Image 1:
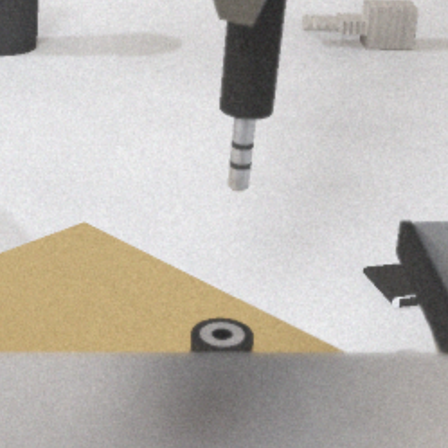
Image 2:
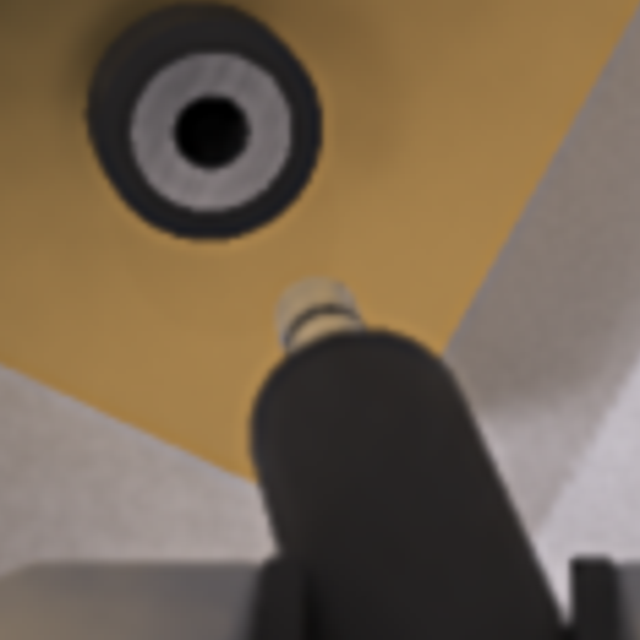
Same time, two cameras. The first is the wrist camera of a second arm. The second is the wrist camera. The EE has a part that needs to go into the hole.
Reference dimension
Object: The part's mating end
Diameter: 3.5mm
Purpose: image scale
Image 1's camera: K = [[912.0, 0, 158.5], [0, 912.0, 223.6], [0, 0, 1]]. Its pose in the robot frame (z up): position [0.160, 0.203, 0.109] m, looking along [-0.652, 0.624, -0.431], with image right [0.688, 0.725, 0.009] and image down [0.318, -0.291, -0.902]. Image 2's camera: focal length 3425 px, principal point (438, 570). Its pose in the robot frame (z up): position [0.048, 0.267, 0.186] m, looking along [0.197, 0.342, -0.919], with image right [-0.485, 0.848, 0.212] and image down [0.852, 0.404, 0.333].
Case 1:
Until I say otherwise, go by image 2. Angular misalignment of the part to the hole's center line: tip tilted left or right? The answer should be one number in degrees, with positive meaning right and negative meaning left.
4
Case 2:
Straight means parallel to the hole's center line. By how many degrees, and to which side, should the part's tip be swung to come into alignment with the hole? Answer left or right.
4 degrees, left
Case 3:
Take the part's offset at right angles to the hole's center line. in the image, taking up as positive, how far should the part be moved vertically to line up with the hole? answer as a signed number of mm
+1.5 mm
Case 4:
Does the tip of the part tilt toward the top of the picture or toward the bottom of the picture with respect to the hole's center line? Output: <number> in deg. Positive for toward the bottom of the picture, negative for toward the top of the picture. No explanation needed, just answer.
-3
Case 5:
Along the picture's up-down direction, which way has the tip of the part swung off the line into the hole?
Upward
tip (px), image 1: (237, 188)
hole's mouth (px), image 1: (222, 334)
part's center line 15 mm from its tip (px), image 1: (246, 103)
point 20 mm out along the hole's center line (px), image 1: (226, 233)
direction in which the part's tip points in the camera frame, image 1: [-0.05, 0.87, 0.50]
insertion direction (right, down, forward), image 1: [-0.01, 0.90, 0.43]
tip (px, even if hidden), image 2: (315, 312)
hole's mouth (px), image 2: (211, 131)
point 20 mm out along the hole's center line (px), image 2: (280, 229)
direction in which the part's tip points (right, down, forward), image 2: [-0.15, -0.39, 0.91]
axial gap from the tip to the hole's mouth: 28.4 mm
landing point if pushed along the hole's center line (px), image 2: (211, 162)
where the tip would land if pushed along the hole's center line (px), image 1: (230, 335)
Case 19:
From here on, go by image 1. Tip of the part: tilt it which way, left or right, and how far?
3° to the right
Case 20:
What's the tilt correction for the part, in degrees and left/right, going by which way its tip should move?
3° right
